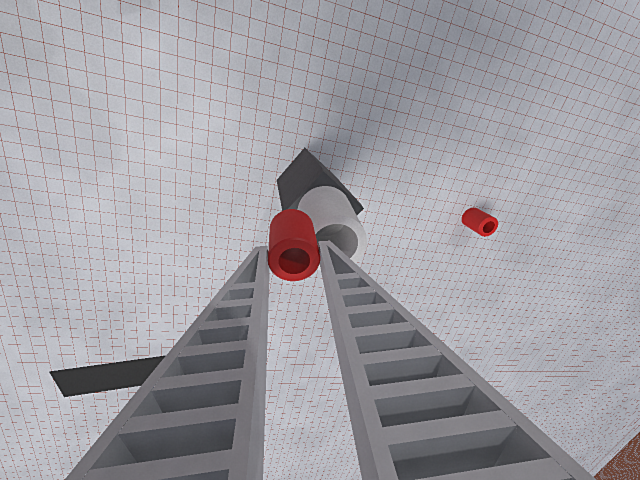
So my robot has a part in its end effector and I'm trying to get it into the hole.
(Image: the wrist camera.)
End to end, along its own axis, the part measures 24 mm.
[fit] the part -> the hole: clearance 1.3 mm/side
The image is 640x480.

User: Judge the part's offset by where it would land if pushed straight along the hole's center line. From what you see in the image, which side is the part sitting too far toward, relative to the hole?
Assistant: The left
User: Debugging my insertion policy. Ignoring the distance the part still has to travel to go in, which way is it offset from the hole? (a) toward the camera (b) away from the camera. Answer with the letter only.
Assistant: a
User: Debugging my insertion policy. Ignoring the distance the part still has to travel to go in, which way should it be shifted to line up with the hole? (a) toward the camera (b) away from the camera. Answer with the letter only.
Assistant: b
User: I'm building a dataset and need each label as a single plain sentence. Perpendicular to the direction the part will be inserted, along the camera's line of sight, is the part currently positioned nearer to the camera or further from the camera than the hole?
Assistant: It is positioned nearer to the camera.
